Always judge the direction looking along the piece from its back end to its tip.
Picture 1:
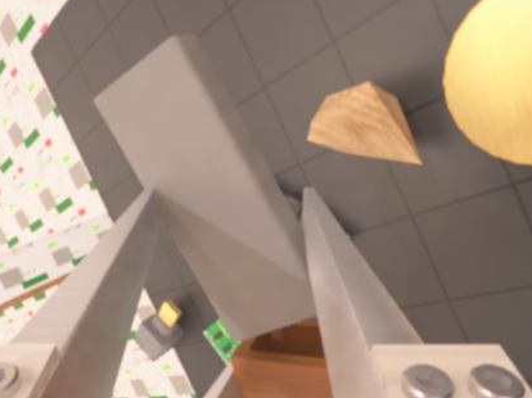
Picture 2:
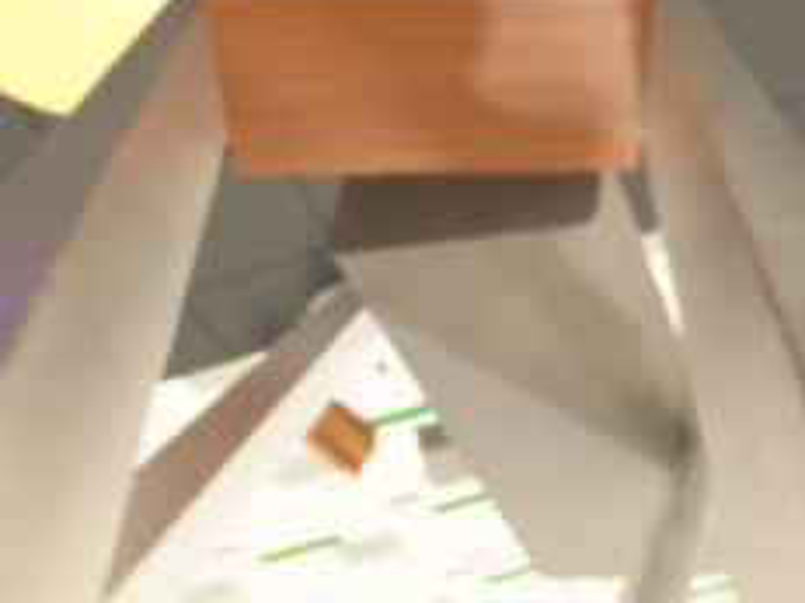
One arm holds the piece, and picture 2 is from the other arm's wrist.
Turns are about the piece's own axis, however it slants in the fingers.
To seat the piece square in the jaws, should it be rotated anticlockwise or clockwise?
anticlockwise

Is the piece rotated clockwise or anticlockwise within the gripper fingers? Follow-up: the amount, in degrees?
24.3° clockwise
